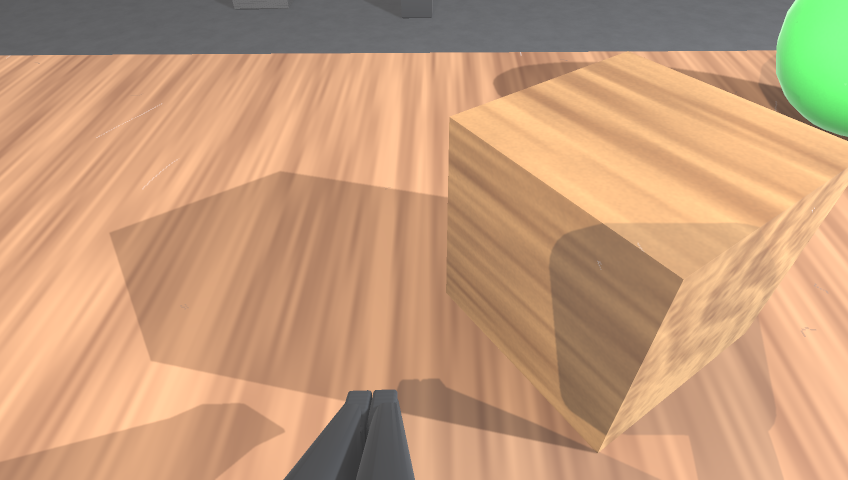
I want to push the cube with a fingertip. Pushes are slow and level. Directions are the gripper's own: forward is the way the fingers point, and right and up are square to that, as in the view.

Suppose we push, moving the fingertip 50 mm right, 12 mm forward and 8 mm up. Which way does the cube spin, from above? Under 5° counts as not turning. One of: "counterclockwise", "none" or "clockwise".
counterclockwise

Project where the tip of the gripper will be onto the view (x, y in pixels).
[607, 339]

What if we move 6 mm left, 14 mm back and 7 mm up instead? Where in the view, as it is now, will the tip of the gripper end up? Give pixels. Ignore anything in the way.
[330, 407]
